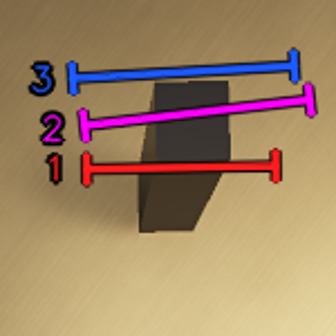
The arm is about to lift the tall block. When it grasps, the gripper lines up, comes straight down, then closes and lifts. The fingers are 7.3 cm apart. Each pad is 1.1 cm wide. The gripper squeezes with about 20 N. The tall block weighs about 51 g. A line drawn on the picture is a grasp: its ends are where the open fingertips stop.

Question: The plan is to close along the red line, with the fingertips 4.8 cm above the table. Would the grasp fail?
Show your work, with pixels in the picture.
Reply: Open fingertips: (86, 169) and (275, 165)
Way in: clear.
The fingers overlap it by 4.1 cm from their tips.
Width at the pads: 2.4 cm
Once gripped, the pads press on it head-on.
Weight: about 51 g
Center of mass: (176, 168), 0.1 cm horizontally from the middle of where it's gripped
The pads can hold that.
Answer: No
